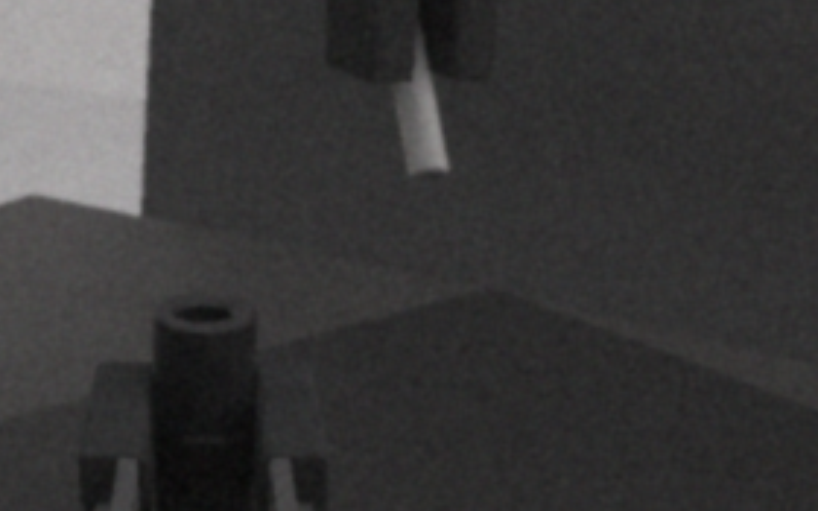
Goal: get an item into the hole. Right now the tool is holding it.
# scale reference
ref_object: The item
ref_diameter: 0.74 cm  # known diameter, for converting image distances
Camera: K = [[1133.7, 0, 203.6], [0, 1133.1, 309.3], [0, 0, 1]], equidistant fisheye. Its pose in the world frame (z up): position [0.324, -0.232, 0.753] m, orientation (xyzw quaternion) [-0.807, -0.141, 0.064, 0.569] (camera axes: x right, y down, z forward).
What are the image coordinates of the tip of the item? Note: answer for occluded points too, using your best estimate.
(429, 176)
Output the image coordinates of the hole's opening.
(204, 310)
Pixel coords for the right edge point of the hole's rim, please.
(231, 311)
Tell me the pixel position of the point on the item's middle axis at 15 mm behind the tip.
(415, 102)
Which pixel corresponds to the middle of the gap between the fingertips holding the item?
(408, 71)
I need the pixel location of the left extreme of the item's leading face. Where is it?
(412, 178)
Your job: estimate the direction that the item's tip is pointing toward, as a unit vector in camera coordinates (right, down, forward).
[0.12, 0.97, -0.22]
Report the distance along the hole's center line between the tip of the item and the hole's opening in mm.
13 mm
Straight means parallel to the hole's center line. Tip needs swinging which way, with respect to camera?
Away from the camera.
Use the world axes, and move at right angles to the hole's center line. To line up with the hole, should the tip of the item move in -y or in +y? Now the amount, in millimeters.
-y, 47 mm
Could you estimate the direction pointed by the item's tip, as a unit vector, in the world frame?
[0.32, -0.46, -0.83]
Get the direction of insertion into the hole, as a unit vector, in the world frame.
[0.05, 0.03, -1.00]
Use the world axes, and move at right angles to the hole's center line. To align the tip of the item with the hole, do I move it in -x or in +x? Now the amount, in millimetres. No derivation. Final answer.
-x, 29 mm
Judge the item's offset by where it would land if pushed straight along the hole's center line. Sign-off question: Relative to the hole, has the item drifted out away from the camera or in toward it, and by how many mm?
Out away from the camera, 40 mm
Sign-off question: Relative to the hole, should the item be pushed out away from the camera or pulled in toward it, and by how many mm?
In toward the camera, 40 mm
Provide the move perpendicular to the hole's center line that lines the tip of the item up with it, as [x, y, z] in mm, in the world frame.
[-29.1, -46.8, -3.0]
